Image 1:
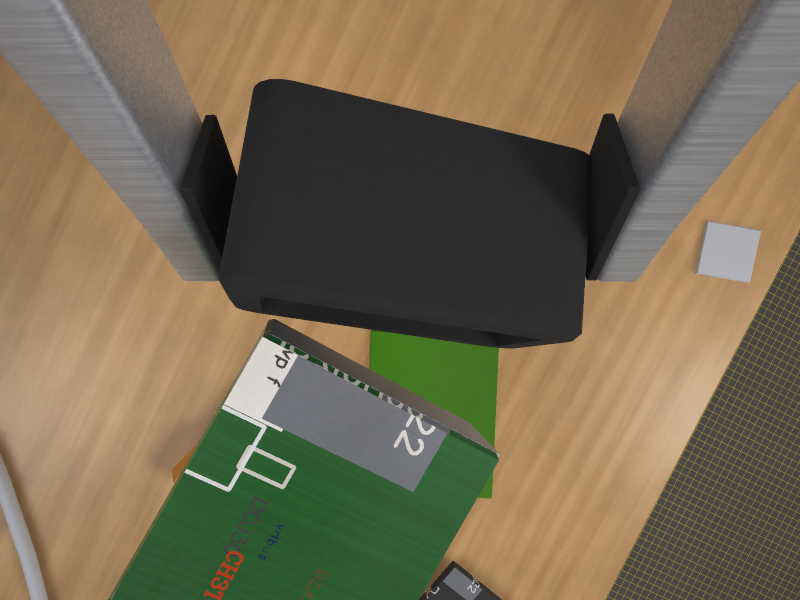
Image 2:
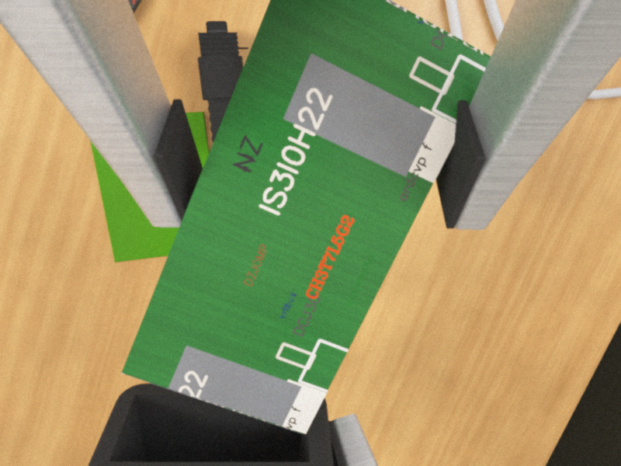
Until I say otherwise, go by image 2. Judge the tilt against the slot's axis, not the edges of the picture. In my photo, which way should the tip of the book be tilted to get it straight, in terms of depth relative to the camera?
Away from the camera

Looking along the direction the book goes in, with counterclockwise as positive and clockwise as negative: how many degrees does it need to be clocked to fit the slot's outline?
2°

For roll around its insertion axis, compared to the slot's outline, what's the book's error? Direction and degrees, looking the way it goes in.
Clockwise 2°

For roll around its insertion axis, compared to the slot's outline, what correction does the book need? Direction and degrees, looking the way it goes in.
Counterclockwise 2°

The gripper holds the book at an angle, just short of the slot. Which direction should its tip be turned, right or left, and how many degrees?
Right, 22 degrees

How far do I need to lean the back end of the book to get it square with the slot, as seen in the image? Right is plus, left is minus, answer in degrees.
-22°

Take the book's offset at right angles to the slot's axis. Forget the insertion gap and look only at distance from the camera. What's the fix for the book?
Move it toward the camera.

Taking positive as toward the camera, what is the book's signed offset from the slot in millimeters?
-5.4 mm

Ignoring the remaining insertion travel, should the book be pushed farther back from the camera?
No.

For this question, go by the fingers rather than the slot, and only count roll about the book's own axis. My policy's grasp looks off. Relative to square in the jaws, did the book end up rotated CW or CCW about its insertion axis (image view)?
CCW

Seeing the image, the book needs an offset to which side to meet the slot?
The left
